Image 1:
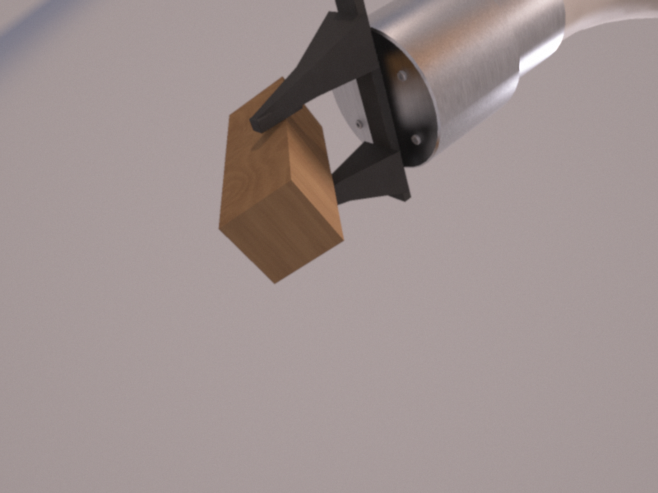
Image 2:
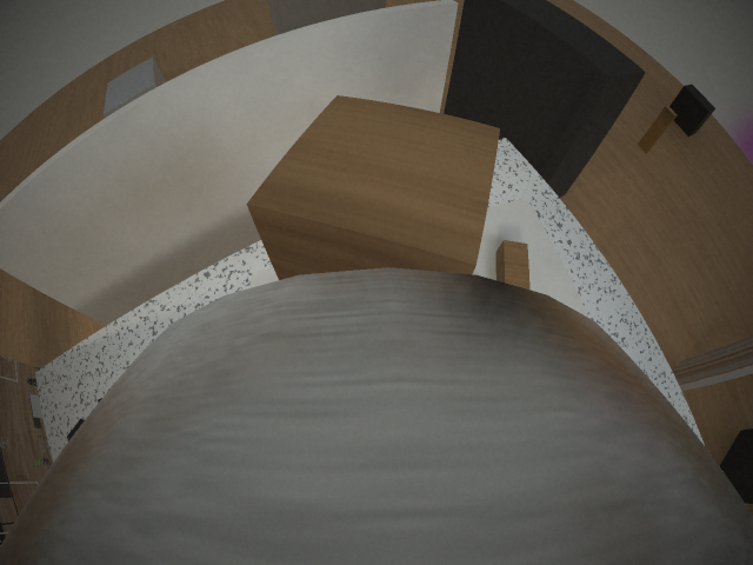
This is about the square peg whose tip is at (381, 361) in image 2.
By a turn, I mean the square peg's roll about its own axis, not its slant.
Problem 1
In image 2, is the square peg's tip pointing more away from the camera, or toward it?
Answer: away
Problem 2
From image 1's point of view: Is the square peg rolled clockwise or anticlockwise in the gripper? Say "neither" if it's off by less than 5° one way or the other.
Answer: anticlockwise
